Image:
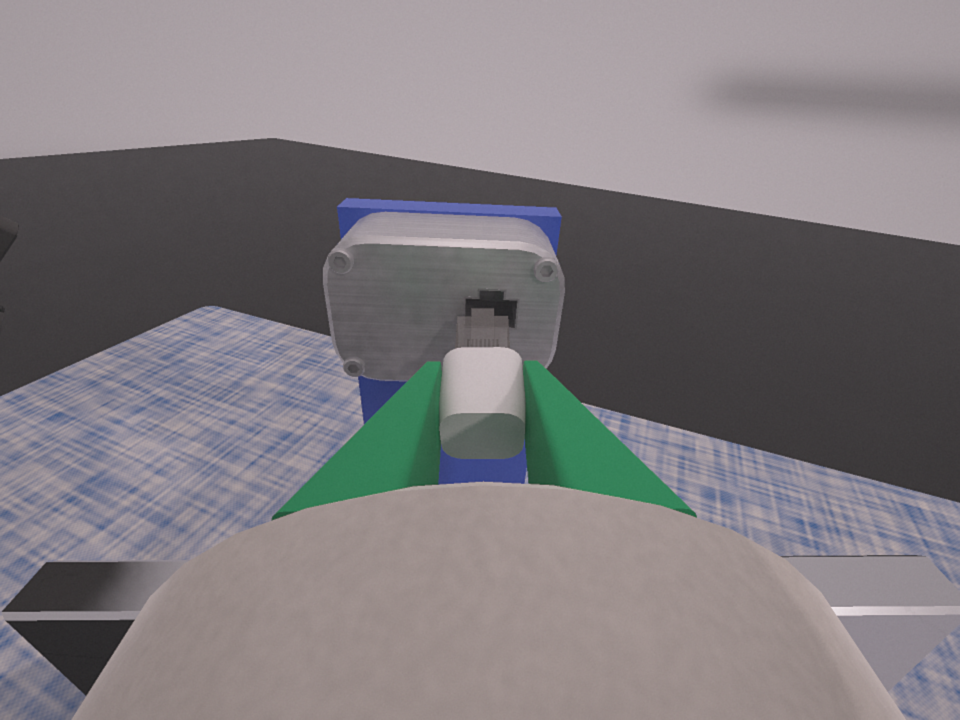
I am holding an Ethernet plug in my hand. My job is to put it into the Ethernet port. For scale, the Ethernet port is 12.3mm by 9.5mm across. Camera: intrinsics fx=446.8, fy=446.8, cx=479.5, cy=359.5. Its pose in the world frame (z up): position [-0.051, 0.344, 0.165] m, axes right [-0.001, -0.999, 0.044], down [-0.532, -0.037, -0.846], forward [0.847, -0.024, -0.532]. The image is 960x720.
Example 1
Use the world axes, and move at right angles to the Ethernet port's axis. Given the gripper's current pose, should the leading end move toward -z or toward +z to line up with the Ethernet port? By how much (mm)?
1.4 mm +z

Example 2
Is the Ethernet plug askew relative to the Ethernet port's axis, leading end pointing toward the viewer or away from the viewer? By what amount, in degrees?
10° toward

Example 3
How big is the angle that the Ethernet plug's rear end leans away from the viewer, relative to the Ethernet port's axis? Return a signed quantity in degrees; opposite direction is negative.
10

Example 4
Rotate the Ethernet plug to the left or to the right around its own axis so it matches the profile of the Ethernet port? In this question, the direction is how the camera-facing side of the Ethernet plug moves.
Right

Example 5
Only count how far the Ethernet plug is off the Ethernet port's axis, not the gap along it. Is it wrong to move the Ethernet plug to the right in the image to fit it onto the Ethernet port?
No

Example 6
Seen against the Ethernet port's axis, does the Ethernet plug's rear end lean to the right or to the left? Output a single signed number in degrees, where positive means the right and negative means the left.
-1

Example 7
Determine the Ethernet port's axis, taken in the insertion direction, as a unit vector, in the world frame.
[1.00, 0.00, 0.00]

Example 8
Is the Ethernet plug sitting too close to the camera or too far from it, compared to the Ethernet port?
Too far

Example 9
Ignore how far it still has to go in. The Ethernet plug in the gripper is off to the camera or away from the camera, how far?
Away from the camera, 1.3 mm.

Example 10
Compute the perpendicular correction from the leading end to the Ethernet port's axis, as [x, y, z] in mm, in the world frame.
[0.0, -1.8, 1.4]

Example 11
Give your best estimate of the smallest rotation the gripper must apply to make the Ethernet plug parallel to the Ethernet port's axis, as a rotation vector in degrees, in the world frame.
[0, 10, 0]
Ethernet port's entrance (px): (490, 313)
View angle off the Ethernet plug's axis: 38°
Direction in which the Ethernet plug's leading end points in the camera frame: [0.01, -0.67, 0.74]
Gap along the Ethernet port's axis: 4.4 mm
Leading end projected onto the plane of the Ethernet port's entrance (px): (482, 318)
